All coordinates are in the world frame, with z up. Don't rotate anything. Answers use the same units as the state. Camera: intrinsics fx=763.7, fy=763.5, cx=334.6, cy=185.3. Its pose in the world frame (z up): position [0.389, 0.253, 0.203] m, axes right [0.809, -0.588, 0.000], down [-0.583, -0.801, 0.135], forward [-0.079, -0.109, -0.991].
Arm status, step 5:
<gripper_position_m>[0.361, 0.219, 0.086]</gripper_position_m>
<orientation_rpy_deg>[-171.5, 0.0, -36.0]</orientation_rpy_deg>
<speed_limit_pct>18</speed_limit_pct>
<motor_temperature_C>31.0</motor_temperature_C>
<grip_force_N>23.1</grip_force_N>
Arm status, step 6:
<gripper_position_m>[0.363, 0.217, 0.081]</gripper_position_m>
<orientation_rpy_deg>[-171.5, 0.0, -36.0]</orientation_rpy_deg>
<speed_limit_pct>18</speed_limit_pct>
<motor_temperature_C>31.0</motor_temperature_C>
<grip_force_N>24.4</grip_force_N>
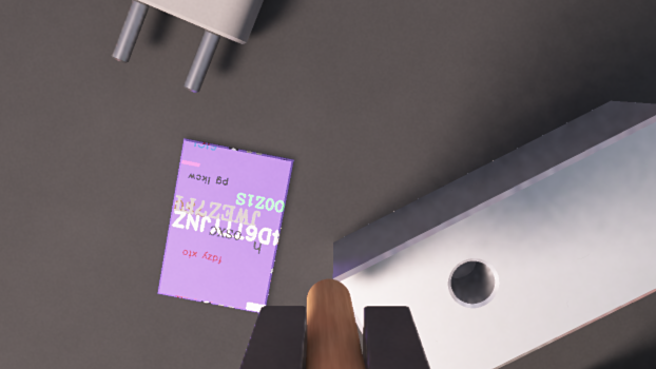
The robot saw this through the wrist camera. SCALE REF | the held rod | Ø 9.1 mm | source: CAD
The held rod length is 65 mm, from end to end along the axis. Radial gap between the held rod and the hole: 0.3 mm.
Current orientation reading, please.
[-171.5, 0.0, -36.0]
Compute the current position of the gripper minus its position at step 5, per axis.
[0.002, -0.002, -0.005]
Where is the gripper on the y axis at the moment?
0.217 m
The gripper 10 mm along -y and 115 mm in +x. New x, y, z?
[0.478, 0.207, 0.081]
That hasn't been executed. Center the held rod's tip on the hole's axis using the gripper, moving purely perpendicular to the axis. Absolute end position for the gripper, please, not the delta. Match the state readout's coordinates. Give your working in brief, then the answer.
Now at [0.363, 0.217, 0.081]
Move by [0.026, -0.018, 0.000]
x: 0.363 + 0.026 = 0.389
y: 0.217 - 0.018 = 0.199
z: 0.081 + 0.000 = 0.081
So: [0.389, 0.199, 0.081]
